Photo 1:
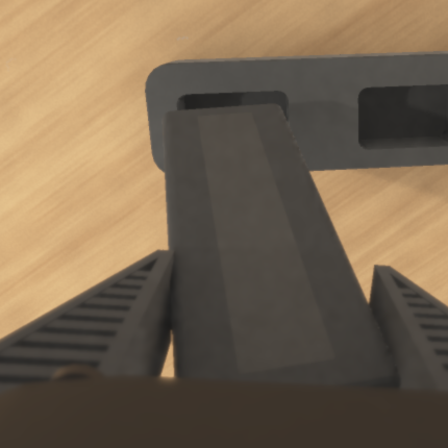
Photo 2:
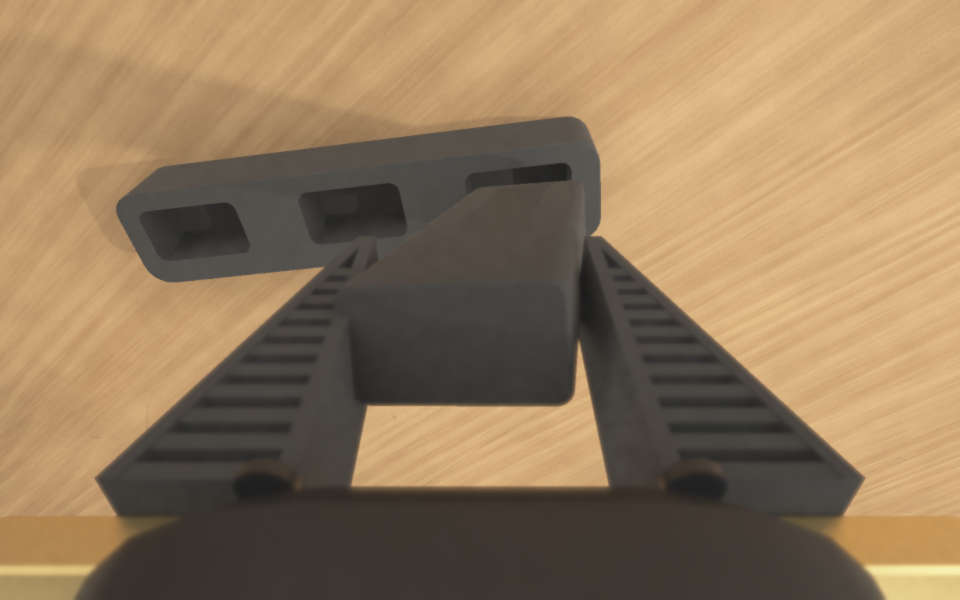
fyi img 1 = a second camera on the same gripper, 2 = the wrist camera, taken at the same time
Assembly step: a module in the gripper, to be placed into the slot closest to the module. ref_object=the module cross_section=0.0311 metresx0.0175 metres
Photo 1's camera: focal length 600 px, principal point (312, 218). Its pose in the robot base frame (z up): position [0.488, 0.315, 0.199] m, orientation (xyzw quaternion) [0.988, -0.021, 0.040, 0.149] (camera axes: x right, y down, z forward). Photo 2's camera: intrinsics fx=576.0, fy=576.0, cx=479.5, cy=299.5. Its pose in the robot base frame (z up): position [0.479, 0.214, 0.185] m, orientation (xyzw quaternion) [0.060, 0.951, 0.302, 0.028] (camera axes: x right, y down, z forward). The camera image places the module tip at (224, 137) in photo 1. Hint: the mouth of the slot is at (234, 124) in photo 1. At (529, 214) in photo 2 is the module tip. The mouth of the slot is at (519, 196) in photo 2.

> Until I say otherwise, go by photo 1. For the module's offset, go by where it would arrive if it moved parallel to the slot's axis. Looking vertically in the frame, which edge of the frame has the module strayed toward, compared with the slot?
The bottom edge
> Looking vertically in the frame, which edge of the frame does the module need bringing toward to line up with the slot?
The top edge
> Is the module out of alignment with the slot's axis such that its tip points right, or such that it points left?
left
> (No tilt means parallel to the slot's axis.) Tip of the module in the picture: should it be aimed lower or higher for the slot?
lower
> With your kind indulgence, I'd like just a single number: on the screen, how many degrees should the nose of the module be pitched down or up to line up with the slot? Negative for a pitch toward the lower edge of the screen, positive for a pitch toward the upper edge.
-16.9°
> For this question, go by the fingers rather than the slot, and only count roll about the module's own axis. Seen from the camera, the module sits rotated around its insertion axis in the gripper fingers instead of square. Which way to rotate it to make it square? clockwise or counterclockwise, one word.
clockwise
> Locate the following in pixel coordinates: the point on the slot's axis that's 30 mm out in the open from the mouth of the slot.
(229, 142)
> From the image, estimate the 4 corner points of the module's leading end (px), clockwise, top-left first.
(163, 112), (280, 104), (280, 159), (170, 169)
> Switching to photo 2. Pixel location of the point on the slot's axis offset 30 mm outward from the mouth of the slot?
(524, 245)
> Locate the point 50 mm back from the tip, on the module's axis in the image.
(502, 260)
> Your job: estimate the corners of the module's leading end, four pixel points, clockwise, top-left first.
(474, 189), (581, 181), (584, 240), (479, 246)
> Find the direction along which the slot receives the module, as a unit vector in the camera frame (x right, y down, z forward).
[0.02, -0.58, 0.82]
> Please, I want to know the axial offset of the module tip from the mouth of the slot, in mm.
15.0 mm
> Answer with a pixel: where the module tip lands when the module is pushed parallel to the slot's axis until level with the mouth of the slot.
(526, 192)
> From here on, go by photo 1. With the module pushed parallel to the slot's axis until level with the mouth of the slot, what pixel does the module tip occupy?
(227, 128)
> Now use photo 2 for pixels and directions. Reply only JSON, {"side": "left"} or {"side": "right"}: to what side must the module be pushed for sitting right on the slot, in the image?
{"side": "left"}
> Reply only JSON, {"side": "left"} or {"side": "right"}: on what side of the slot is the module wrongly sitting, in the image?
{"side": "right"}
